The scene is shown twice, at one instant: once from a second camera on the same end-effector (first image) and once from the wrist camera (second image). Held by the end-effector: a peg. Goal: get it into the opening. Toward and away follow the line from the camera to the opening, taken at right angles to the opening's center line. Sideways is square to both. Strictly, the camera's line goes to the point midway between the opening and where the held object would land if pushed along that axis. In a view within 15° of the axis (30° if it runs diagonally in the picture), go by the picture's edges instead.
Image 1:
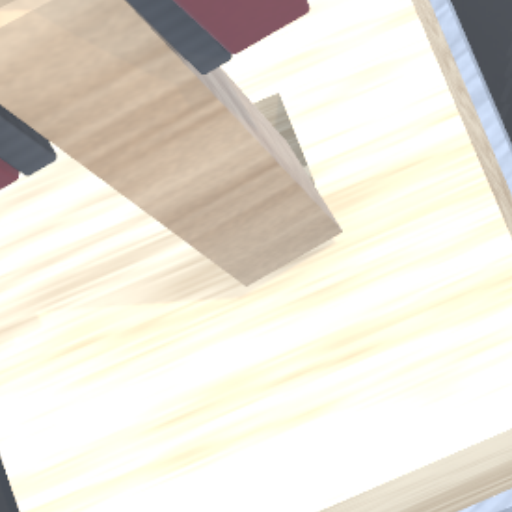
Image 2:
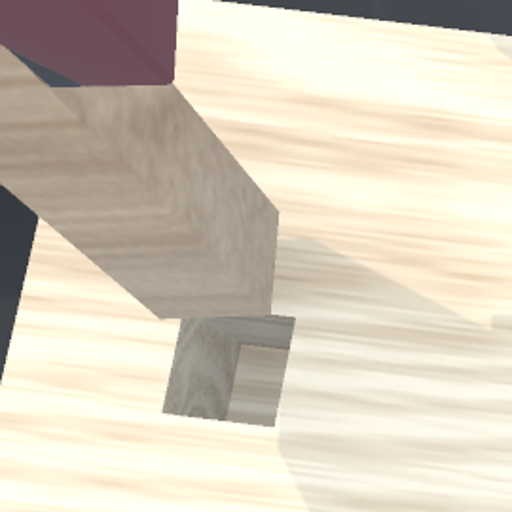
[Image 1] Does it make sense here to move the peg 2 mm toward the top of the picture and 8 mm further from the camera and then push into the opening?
Not yet. Tilt the peg's rear end 6.9° further from the camera, pivoting on its tip. Roll it 8.7° clockwise, as seen from its rear end. Then make that move, and push it straight in.
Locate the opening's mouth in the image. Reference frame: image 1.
[246, 159]
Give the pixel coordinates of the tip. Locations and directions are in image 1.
[269, 215]
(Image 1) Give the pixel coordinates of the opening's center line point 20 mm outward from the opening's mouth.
[147, 67]
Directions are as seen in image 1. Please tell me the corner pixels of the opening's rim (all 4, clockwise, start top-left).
[177, 134], [278, 92], [315, 185], [213, 227]
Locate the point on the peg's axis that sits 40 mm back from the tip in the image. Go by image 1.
[89, 49]
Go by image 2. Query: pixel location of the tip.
[222, 267]
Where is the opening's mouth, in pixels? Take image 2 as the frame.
[229, 365]
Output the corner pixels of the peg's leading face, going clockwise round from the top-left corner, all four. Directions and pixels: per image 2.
[179, 225], [274, 221], [266, 311], [170, 315]
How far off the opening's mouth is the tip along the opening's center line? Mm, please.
4 mm
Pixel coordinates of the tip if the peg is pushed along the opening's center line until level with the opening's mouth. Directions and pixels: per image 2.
[236, 279]
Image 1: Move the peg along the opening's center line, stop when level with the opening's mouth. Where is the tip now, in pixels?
[283, 229]
